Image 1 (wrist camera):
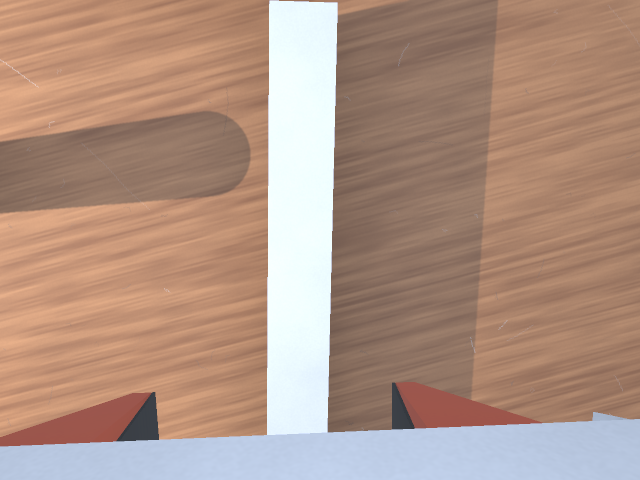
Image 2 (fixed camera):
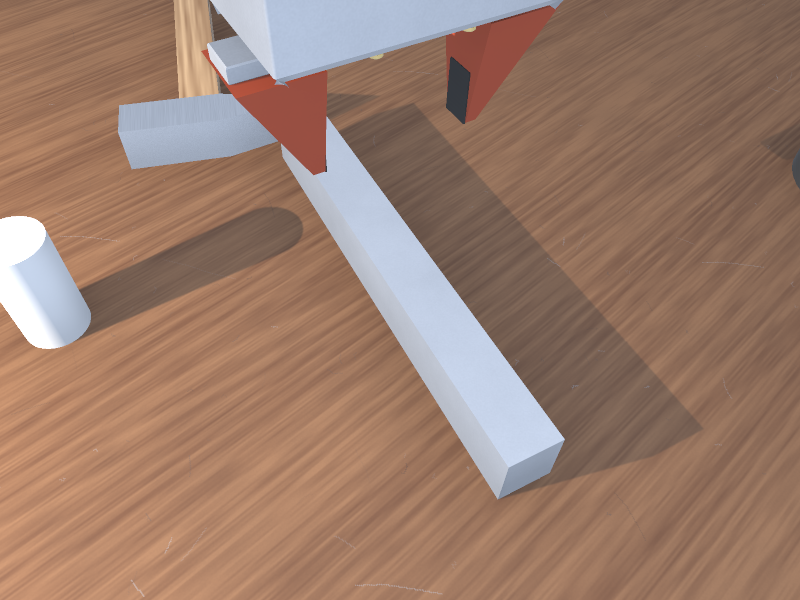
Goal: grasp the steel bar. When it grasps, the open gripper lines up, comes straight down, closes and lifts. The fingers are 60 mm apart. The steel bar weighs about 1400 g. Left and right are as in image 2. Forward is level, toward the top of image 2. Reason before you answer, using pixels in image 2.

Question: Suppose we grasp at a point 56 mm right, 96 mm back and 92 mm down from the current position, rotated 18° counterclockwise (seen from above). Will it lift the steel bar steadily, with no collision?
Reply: Open fingertips: (478, 527) and (563, 424)
Their height above the table: 4 mm
Way in: clear.
The fingers overlap it by 25 mm from their tips.
Width at the pads: 29 mm
Once gripped, the pads press on it about 10° from head-on.
Weight: about 1400 g
Center of mass: (391, 266), 116 mm horizontally from the middle of where it's gripped
That's more twist than the pads can resist.
Answer: No.
